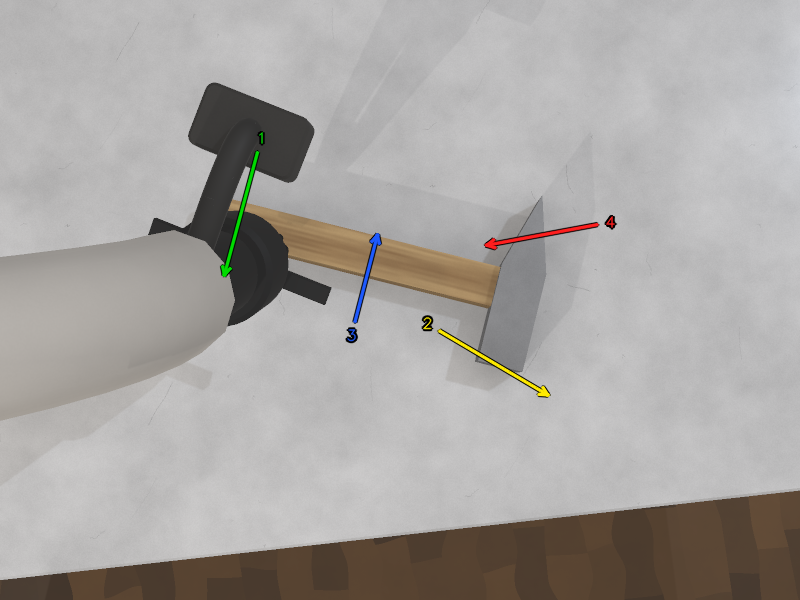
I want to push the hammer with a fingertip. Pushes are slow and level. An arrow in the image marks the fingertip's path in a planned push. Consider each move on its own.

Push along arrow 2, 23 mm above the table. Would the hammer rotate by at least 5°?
Yes

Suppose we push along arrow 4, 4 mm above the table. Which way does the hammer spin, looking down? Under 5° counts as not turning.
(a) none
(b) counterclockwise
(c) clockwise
b

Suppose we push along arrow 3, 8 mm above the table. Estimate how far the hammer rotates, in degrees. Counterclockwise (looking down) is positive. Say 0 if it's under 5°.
-20
